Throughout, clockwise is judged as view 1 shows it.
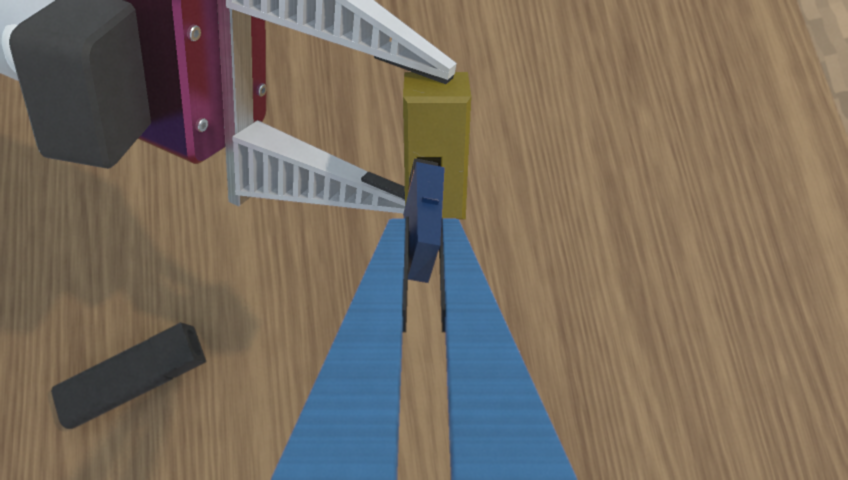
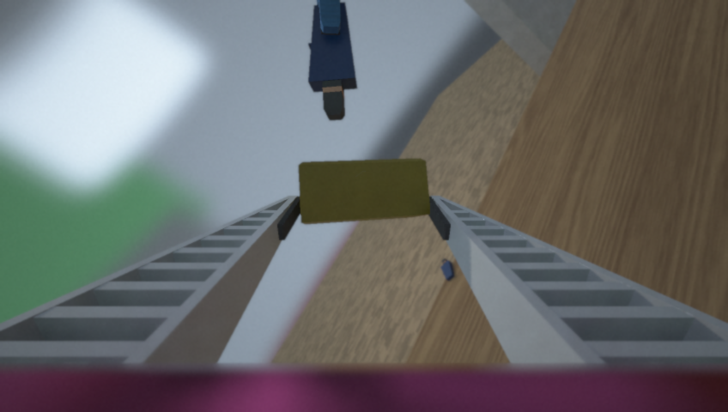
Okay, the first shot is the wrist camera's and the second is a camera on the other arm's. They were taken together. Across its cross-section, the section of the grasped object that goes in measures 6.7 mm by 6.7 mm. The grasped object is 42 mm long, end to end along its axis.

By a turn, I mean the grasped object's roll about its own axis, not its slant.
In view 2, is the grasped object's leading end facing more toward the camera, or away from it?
Toward
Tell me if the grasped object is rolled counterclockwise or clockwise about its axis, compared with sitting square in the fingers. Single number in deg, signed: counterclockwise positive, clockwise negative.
-13
